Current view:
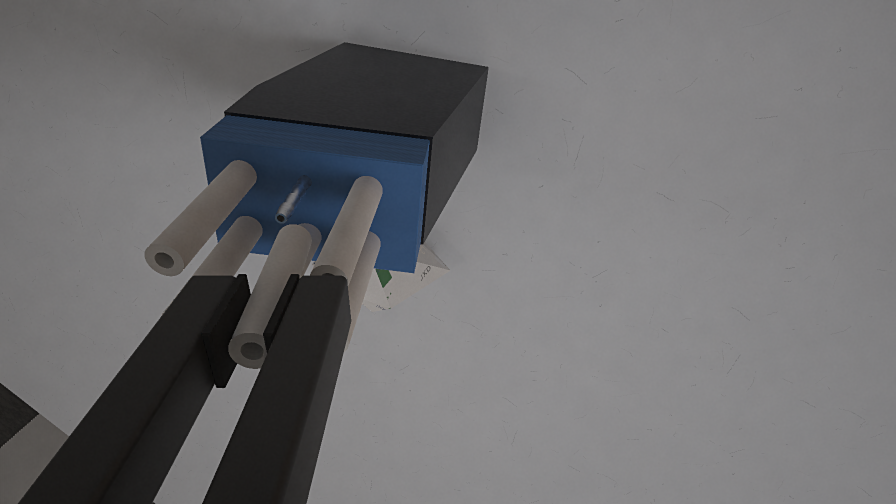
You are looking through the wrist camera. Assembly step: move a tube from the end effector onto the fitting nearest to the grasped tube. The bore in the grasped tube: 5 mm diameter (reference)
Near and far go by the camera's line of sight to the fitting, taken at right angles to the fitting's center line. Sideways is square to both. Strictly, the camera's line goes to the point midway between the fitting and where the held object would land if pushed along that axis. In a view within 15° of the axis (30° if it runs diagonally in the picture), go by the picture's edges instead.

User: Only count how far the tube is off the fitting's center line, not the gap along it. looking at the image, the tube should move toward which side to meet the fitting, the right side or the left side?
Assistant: the left side

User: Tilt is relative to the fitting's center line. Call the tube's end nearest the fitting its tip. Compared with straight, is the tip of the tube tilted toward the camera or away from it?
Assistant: The tip is tilted 8° away from the camera.

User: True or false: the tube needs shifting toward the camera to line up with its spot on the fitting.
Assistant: True

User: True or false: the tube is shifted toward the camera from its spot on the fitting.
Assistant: False

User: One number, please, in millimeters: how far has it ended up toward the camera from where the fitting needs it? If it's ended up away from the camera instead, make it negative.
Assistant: -2.7 mm

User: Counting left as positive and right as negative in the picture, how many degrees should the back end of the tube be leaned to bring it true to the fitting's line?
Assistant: 4°

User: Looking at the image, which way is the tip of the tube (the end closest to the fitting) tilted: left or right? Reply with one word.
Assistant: left
